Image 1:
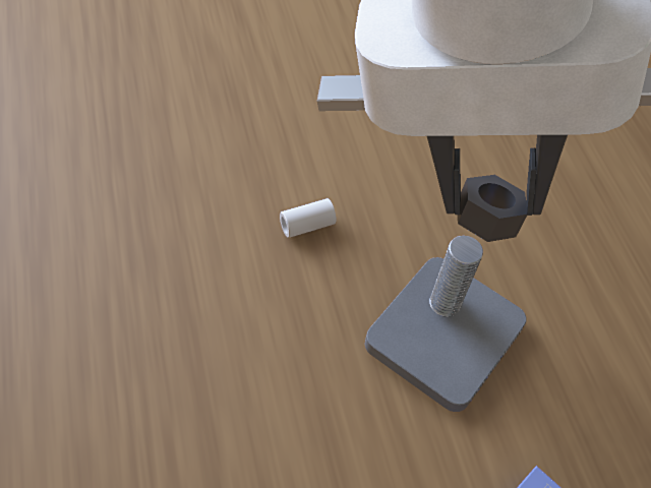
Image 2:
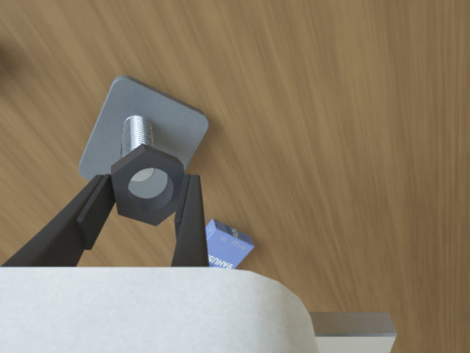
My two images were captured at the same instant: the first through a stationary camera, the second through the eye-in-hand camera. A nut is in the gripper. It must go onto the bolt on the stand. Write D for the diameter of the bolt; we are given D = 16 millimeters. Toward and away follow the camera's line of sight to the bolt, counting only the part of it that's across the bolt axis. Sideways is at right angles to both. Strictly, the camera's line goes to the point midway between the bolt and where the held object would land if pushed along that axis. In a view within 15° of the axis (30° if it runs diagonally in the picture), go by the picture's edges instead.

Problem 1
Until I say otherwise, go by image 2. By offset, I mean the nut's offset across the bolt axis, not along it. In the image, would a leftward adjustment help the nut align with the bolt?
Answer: Yes

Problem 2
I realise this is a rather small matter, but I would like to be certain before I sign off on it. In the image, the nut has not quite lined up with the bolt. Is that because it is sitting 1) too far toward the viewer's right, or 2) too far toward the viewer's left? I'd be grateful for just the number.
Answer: 1

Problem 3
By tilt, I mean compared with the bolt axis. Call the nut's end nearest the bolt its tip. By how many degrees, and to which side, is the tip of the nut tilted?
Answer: 5° to the left

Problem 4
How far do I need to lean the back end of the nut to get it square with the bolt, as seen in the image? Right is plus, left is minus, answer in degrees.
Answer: -5°

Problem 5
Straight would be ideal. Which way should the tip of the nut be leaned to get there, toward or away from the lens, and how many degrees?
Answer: Toward the lens, 13°

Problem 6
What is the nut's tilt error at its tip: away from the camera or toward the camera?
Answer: The tip is off by 13° away from the camera.

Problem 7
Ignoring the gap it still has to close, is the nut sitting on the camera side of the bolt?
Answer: Yes

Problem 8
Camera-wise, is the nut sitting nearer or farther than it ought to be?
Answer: nearer
